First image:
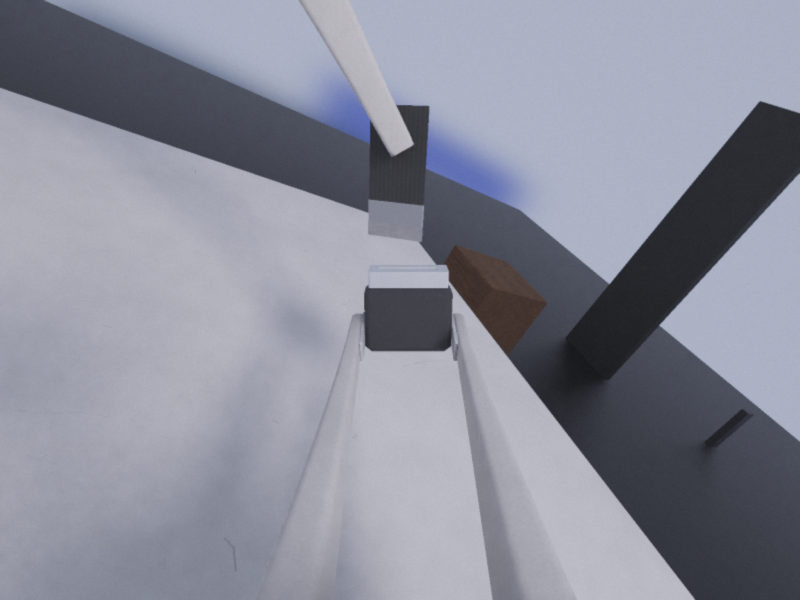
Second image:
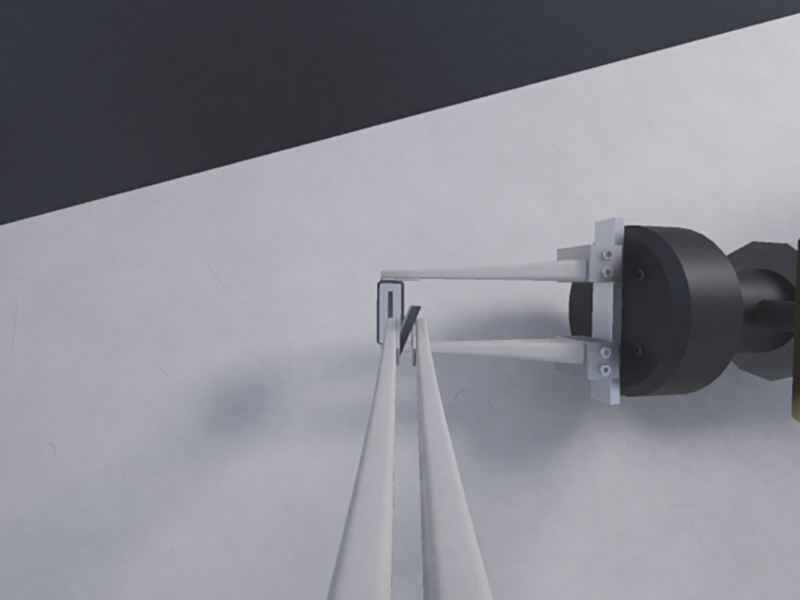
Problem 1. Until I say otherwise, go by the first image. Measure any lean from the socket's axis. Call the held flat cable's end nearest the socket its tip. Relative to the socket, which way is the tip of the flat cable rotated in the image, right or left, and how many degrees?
Left, 2 degrees

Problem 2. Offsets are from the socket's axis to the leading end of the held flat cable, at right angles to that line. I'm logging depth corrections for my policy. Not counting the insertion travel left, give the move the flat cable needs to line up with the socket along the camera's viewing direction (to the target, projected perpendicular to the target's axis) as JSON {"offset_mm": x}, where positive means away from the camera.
{"offset_mm": 4.9}

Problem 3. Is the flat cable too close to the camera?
Yes.

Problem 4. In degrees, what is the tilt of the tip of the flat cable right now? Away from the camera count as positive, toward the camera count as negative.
+3°

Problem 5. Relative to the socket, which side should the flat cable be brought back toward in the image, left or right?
Right
